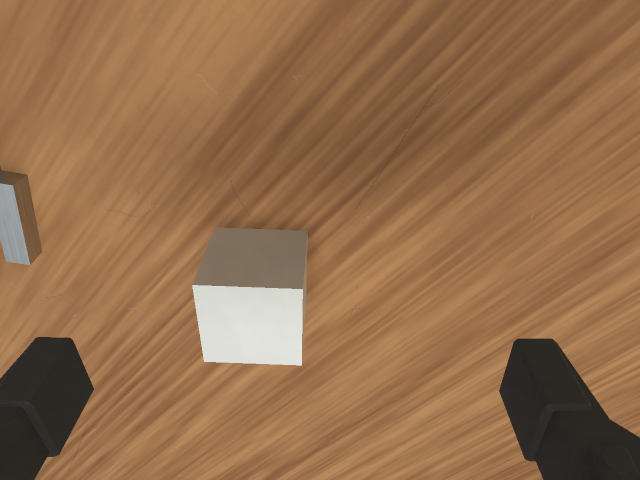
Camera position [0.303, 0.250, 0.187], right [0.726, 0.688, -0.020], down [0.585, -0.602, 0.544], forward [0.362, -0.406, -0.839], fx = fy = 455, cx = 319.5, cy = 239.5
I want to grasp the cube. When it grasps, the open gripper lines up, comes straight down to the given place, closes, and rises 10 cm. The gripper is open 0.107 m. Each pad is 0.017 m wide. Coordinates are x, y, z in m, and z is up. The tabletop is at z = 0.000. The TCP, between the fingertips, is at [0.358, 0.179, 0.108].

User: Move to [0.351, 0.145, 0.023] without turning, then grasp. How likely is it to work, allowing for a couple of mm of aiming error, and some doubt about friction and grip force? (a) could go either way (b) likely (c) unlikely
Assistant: a

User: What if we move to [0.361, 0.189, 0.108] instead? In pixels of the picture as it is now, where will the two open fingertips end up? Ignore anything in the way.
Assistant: [113, 351] and [545, 353]

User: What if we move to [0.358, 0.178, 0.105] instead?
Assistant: [86, 359] and [496, 361]

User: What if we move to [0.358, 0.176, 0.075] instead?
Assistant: [126, 291] and [464, 290]

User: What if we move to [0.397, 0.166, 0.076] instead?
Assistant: [205, 367] and [506, 369]

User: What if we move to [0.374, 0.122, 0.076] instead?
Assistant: [86, 394] and [369, 395]

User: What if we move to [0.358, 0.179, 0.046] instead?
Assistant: [160, 235] and [450, 234]

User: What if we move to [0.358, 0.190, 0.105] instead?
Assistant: [109, 335] and [538, 336]
